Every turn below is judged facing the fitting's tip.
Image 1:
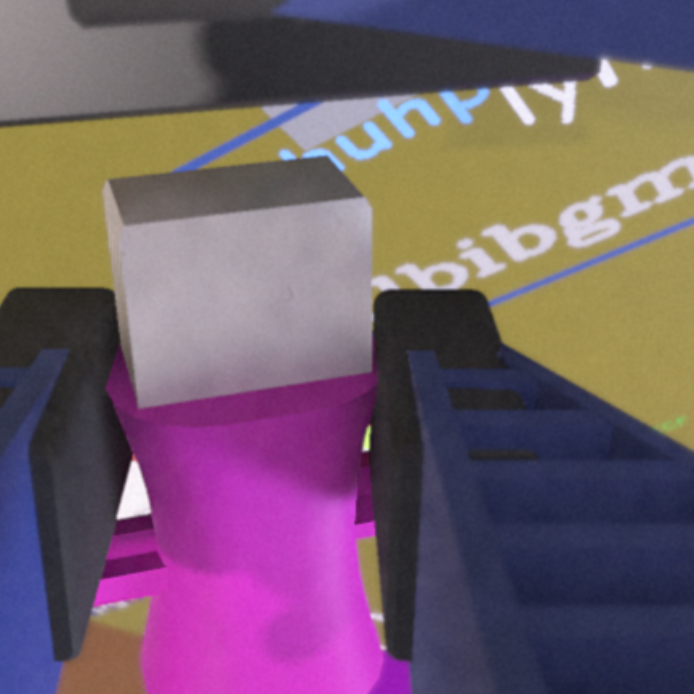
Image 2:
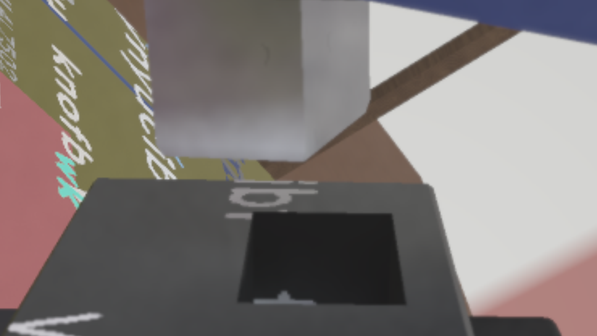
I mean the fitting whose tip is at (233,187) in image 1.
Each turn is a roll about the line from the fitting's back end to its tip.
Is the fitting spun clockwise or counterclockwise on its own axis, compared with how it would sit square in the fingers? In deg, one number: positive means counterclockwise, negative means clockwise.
15
